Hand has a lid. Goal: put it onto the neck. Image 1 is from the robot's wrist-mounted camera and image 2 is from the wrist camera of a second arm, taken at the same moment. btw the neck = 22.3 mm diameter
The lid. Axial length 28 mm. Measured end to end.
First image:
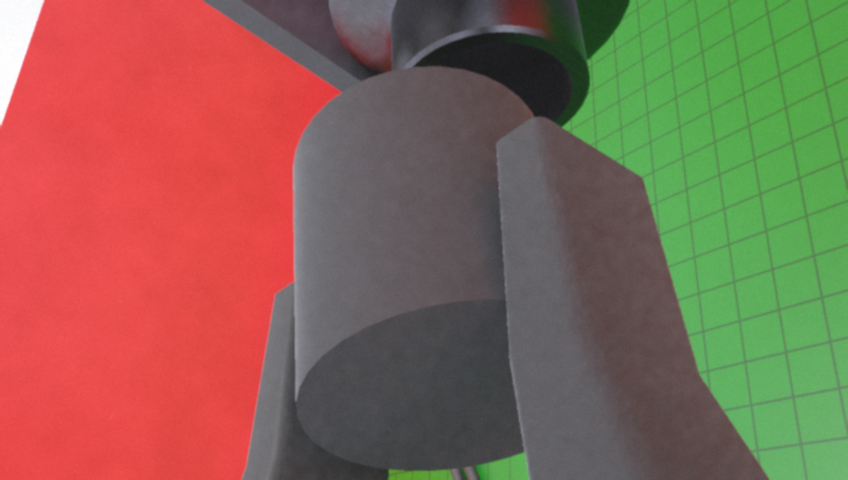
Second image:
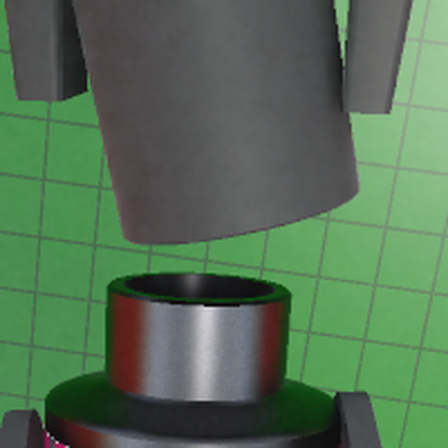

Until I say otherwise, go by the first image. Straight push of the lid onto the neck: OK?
Not yet. Tilt the lid's back end 5.3 degrees left and 13.0 degrees farther from the camera, pivoting on its leading end. Move the lid 8.5 mm right and 1.1 mm farther from the camera. Then slide it straight on.
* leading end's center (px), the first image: [419, 169]
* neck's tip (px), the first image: [491, 99]
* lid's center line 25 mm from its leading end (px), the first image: [453, 368]
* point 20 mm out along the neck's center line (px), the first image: [509, 256]
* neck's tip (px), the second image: [199, 286]
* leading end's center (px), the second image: [240, 213]
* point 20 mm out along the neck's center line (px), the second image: [207, 109]
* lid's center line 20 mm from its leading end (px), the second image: [206, 22]
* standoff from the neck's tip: 9.4 mm
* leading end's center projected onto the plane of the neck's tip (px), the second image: [235, 298]
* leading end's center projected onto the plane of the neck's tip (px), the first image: [416, 99]

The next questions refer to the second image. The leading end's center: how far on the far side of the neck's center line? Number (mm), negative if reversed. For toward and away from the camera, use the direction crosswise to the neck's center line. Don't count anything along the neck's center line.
-7.4

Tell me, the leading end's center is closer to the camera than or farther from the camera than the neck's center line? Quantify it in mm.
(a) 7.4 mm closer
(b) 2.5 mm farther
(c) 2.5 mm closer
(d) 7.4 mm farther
a

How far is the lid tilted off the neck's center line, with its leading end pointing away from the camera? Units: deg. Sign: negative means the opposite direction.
3.8

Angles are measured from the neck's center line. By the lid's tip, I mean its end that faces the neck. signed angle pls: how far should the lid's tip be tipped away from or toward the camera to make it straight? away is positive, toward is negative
-3.8°
